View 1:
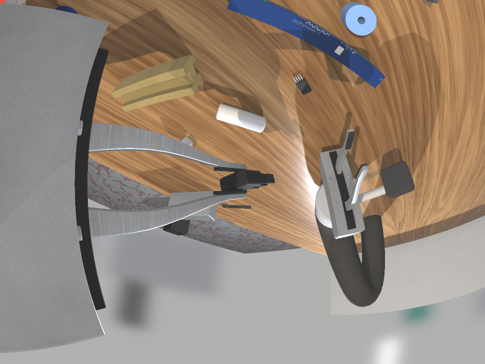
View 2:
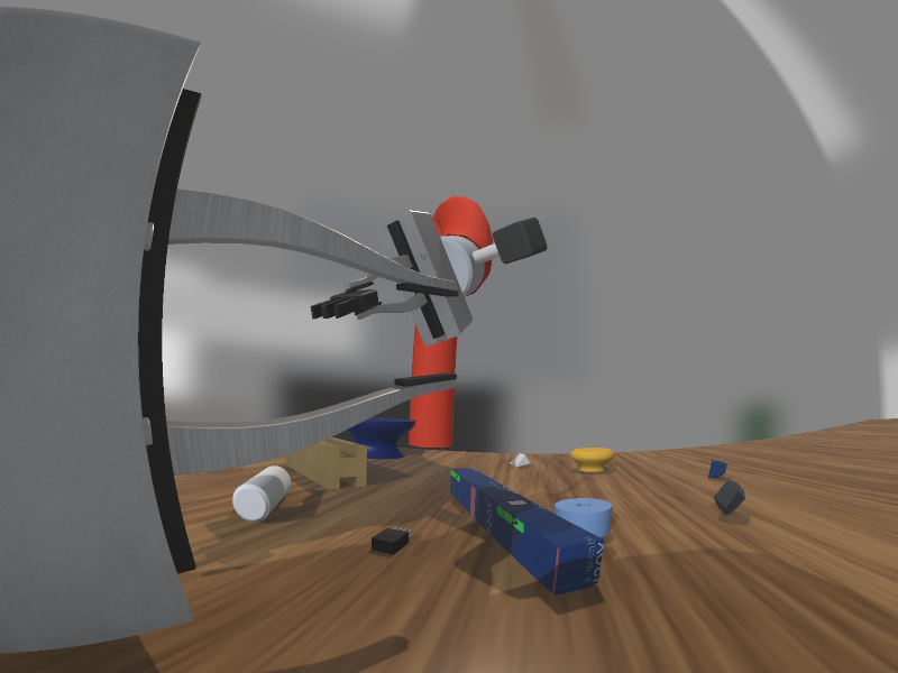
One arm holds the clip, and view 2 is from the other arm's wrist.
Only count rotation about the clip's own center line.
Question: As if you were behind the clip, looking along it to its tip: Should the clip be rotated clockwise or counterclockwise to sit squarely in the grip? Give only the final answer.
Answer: Clockwise

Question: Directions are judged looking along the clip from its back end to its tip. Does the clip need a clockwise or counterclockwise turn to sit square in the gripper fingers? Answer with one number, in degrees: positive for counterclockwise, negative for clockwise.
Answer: -18
